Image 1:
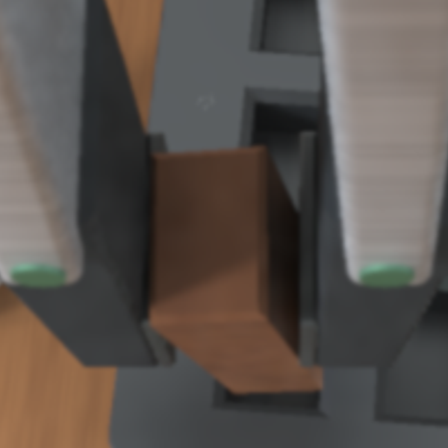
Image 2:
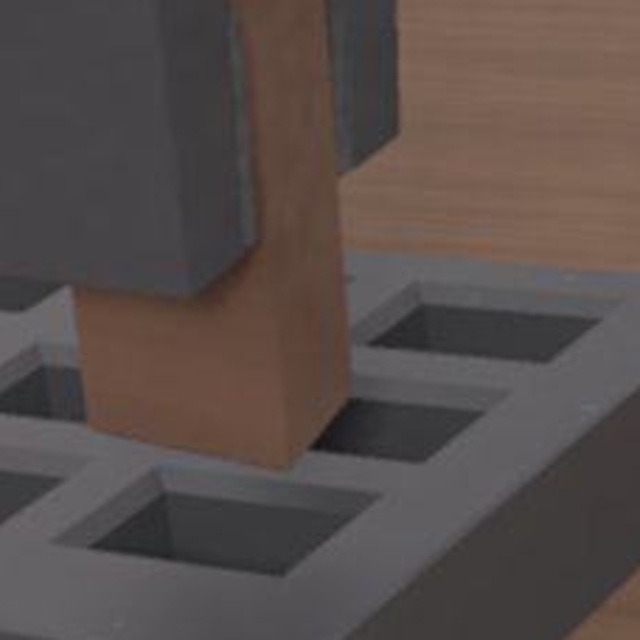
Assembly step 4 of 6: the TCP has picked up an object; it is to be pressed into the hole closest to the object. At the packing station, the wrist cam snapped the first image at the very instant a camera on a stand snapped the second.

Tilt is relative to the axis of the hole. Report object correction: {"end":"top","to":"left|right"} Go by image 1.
{"end":"top","to":"right"}
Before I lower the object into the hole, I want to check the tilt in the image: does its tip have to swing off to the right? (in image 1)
No
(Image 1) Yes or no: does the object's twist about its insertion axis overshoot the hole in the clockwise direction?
No
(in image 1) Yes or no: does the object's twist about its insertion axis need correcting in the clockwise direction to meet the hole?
Yes
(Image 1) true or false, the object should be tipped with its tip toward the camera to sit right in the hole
true
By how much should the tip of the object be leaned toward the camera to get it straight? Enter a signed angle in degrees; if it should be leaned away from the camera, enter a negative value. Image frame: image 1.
7°
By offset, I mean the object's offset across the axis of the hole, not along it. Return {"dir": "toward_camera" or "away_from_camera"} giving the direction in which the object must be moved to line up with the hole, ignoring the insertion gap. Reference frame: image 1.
{"dir": "away_from_camera"}
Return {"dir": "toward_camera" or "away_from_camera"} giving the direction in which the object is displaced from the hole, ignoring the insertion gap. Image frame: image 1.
{"dir": "toward_camera"}
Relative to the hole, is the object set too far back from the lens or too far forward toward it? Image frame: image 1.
Too far forward toward the lens, 2 mm.
